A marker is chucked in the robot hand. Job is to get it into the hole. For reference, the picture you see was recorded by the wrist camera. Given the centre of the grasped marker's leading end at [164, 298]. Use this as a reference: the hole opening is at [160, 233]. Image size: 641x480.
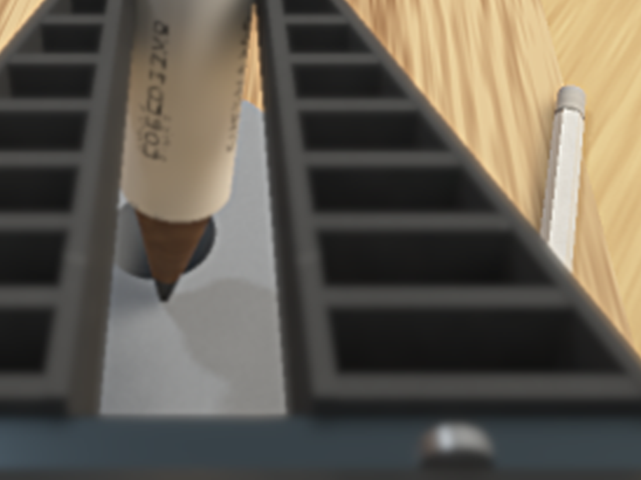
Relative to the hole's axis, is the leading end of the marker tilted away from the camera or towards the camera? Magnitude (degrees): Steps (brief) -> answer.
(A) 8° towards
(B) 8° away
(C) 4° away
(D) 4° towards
If it were straight, the marker would be seen about 37° from end-on
It's seen about 45° from end-on
Its back end leans 45 - 37 = 8° away from the camera, so its leading end points towards the camera
Answer: A

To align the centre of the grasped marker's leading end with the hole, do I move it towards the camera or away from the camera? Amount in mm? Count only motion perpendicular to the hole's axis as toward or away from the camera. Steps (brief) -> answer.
Leading end at [164, 298], hole at [160, 233]
Gap along the axis ≈ 0.3 mm
Pushed straight in, it lands at [164, 299]
Its miss has a component of 66.2 px towards the camera
Scale that way ≈ 4.86 px/mm
Offset = 66.2 / 4.86 = 13.6 mm
Answer: 13.6 mm away

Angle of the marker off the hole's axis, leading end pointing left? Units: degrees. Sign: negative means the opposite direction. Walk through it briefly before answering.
Leading end at [164, 298]
50 mm back along its center line: [190, 32]
If it were straight, that would be at [138, 64]
The difference has a component of 56.3 px right
At about 7.24 px/mm, that's 56.3 / 7.24 = 7.8 mm
Its back end leans asin(7.8 / 50) = 9° that way, so its leading end points left
Answer: +9
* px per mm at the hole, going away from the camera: 4.5
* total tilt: 12°
